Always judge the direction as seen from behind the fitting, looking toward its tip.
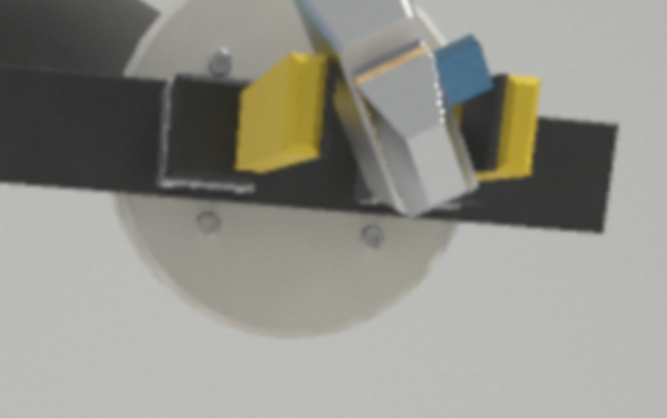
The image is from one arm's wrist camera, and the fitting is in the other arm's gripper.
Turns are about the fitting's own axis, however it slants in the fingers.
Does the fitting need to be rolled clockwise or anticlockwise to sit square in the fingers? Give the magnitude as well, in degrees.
31 degrees anticlockwise
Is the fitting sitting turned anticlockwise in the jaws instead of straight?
No
